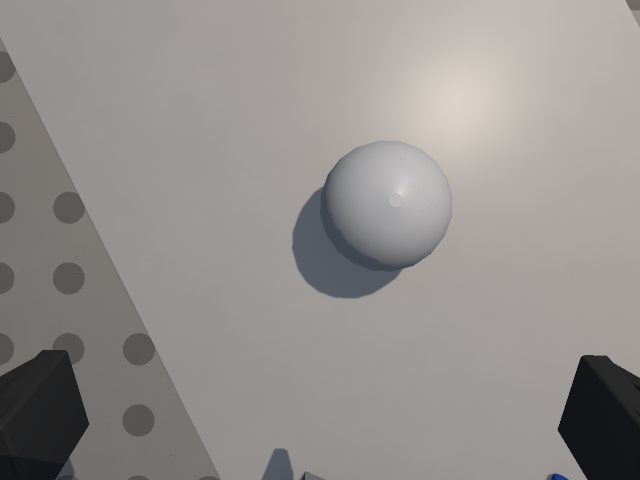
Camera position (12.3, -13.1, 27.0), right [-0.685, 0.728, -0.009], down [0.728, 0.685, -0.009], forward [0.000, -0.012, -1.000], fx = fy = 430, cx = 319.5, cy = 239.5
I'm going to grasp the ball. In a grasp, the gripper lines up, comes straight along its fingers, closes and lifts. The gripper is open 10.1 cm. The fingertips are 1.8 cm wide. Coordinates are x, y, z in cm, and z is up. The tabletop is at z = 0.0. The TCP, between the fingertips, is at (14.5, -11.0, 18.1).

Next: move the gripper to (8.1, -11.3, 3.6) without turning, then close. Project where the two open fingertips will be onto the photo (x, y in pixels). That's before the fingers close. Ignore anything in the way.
(307, 209) and (493, 210)

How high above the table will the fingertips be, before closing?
3.6 cm

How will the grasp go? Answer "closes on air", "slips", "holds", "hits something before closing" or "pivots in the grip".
holds

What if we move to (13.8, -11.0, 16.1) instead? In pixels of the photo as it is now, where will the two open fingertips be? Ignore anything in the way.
(145, 344) and (542, 348)

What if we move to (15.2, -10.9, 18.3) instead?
(58, 420) and (554, 425)

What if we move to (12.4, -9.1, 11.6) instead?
(261, 321) and (543, 324)

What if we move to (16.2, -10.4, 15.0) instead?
(118, 411) and (479, 415)

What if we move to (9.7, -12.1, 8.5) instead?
(265, 215) and (499, 216)
